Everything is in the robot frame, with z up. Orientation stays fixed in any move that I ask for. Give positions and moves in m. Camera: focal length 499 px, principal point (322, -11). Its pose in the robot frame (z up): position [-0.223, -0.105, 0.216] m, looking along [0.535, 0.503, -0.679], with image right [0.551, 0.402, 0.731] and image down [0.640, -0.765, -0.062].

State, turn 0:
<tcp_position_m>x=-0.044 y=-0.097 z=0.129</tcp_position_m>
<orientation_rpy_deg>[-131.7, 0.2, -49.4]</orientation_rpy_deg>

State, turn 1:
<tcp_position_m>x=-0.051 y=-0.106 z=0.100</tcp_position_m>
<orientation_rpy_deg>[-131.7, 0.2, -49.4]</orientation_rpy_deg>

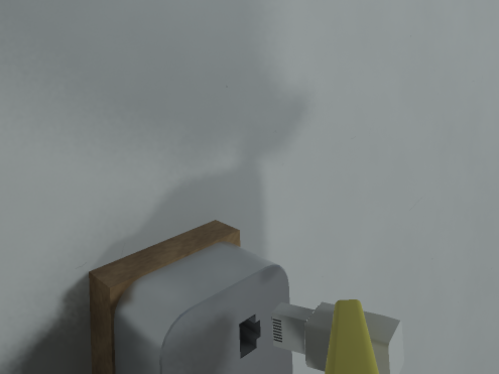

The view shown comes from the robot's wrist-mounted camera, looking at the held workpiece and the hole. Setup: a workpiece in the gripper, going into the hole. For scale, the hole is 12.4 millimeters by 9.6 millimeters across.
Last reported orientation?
[-131.7, 0.2, -49.4]
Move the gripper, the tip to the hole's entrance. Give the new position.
x=-0.041 y=-0.115 z=0.080
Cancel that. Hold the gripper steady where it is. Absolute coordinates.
x=-0.051 y=-0.106 z=0.100
